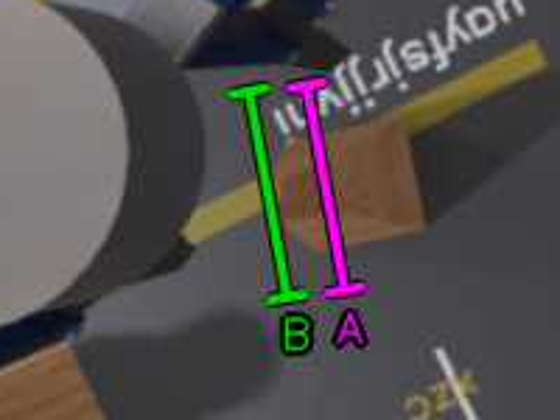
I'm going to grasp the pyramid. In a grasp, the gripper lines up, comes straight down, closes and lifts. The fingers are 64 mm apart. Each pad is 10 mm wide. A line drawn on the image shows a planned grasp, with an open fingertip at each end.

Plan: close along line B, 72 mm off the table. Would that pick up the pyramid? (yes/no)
yes
